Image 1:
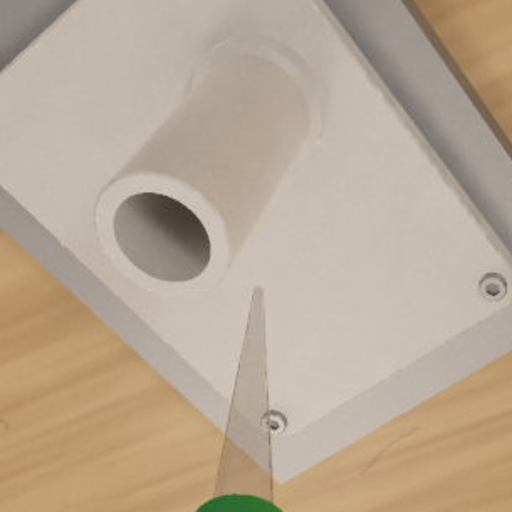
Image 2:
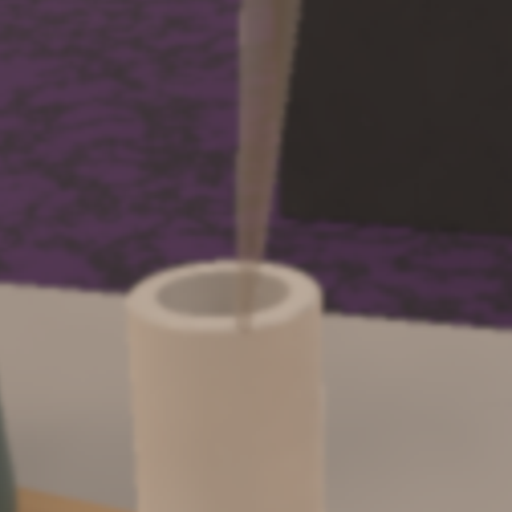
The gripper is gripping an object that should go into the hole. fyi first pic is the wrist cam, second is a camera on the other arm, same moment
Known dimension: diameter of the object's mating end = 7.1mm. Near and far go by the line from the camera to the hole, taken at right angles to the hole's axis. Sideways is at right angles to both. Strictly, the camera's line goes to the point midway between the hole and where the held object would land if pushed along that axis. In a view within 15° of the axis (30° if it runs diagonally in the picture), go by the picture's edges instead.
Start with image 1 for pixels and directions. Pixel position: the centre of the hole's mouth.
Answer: (162, 238)

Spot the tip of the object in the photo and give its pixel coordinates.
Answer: (258, 290)

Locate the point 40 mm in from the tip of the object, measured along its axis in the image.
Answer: (246, 458)

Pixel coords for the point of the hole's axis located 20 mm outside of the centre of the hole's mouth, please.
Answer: (112, 307)

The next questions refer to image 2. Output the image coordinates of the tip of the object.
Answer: (243, 328)

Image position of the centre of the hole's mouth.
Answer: (222, 293)

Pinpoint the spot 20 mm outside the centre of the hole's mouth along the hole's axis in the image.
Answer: (215, 94)

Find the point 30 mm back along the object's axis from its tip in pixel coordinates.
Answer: (268, 25)

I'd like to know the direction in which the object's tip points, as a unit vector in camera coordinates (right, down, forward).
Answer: [0.01, 0.80, 0.60]

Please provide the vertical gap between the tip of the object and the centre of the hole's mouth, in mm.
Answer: 1.6 mm

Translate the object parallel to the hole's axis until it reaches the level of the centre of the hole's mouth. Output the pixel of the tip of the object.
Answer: (244, 345)

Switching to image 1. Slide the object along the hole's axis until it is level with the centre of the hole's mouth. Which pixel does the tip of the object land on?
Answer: (261, 285)

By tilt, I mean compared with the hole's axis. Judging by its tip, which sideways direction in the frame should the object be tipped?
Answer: Right

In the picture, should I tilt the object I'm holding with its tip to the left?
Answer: No
